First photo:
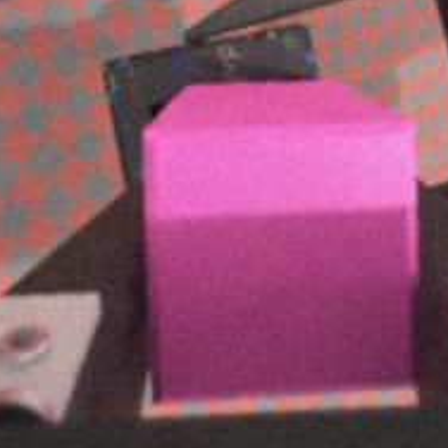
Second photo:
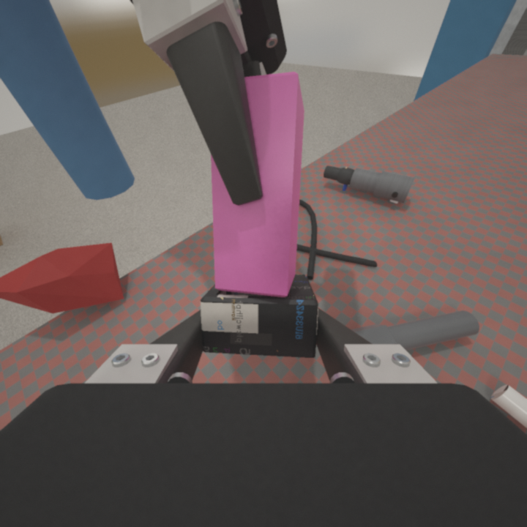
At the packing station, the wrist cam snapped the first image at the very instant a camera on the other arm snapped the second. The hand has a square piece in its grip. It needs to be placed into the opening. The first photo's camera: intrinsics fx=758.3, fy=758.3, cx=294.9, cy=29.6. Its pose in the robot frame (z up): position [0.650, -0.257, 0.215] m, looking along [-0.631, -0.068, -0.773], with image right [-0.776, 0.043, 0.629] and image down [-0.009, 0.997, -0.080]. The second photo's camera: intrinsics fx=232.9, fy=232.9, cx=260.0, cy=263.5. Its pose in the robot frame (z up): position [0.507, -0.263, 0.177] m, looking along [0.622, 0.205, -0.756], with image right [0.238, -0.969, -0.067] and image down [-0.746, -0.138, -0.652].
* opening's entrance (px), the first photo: [237, 165]
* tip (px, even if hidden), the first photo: [262, 154]
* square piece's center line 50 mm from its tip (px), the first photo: [275, 217]
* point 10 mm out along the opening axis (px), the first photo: [235, 176]
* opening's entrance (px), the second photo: [256, 284]
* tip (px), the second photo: [259, 283]
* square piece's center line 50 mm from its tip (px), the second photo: [261, 155]
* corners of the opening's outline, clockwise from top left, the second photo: [231, 275], [288, 277], [291, 297], [215, 294]
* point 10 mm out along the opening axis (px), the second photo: [256, 262]
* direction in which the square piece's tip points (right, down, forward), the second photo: [-0.02, 0.97, 0.25]
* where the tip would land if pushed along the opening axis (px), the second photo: [259, 288]
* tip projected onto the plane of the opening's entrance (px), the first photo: [262, 152]

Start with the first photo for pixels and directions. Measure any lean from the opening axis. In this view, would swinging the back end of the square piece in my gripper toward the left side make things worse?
No

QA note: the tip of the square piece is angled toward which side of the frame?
Left

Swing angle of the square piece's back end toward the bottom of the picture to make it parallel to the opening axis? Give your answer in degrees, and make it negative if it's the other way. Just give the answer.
1

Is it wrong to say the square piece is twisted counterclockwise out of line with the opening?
Yes

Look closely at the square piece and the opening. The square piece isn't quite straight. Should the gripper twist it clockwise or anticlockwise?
anticlockwise

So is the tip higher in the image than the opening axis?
yes

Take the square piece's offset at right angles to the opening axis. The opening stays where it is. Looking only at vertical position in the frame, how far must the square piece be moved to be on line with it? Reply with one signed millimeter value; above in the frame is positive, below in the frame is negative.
-2.5 mm
